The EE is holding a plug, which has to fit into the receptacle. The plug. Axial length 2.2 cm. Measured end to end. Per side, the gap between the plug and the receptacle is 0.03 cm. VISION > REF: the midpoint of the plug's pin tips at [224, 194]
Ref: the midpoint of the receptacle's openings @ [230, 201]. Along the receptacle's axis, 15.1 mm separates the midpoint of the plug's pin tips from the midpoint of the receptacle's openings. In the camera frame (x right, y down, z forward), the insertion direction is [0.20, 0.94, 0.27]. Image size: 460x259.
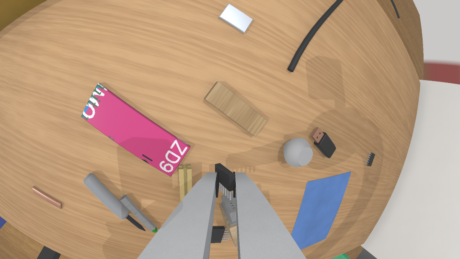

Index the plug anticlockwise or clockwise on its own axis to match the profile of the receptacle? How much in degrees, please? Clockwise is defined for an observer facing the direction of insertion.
clockwise, 13 degrees

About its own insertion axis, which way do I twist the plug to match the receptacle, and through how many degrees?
Clockwise, through 13 degrees.

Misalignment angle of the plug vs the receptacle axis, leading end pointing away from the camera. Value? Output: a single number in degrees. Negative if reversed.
-2

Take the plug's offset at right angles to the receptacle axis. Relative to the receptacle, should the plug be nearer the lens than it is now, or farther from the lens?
Farther

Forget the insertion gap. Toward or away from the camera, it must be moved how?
Away from the camera

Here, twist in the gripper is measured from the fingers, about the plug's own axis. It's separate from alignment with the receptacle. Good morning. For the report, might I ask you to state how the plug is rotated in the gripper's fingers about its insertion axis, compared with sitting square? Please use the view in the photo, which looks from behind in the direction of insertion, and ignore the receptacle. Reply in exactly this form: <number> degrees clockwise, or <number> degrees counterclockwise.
30 degrees counterclockwise

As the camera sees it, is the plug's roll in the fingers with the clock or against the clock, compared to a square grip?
against the clock

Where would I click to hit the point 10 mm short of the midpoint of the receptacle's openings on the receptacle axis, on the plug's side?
[228, 192]

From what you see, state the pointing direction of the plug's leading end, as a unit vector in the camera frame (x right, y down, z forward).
[0.00, 0.98, 0.21]

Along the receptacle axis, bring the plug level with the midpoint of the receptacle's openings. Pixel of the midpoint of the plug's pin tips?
[228, 208]
